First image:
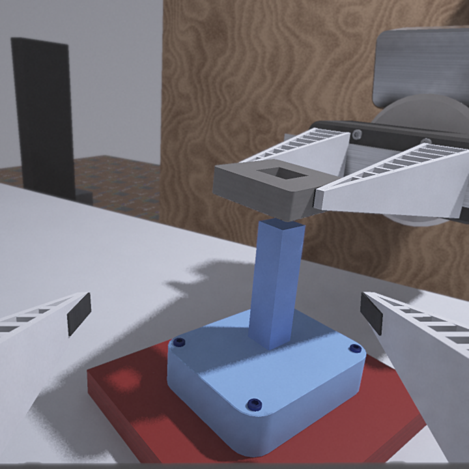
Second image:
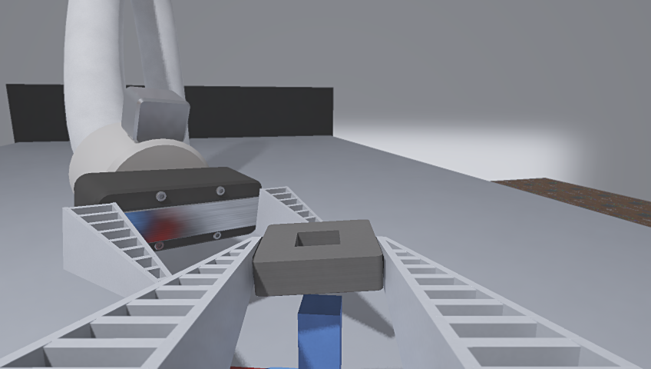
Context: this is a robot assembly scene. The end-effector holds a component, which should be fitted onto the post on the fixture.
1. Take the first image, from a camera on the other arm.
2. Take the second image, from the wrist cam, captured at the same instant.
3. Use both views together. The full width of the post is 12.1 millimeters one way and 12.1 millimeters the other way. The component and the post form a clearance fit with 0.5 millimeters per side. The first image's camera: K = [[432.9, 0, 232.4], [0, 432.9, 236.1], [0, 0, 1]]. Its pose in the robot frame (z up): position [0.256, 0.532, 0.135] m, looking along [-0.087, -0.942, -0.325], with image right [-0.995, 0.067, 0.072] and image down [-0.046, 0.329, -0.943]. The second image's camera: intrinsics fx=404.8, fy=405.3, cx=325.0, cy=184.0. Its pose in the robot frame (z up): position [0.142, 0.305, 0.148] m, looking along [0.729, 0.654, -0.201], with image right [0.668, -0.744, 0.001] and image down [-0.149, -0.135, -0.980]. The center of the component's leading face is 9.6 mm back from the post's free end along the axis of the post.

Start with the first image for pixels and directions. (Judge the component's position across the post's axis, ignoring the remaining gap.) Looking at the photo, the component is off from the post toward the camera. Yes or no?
Yes

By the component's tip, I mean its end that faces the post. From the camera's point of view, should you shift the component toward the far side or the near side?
The far side

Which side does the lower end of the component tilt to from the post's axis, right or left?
Left

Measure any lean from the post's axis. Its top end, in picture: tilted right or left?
right

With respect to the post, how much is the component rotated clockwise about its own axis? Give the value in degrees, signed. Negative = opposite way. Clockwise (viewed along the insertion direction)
-5

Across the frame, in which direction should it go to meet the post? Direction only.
right

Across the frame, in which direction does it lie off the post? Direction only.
left

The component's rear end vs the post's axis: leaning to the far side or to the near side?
Near side

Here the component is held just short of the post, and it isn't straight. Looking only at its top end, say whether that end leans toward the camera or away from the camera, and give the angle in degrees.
Toward the camera, 2°
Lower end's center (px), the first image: (278,199)
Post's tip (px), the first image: (282,223)
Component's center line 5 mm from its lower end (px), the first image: (280,186)
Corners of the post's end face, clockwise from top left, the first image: (258,221), (281,216), (305,225), (282,230)
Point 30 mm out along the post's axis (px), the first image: (291,140)
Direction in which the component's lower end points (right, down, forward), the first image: [-0.11, 0.92, 0.37]
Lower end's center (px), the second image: (319,268)
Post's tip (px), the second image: (320,304)
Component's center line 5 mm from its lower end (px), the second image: (318,252)
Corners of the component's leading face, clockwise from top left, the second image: (270,251), (369,246), (384,290), (254,297)
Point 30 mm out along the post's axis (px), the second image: (320,207)
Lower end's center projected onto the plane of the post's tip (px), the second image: (319,297)
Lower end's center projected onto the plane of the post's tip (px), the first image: (275,225)

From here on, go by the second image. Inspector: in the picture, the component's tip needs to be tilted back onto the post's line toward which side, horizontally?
Left

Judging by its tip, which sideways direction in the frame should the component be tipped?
Left
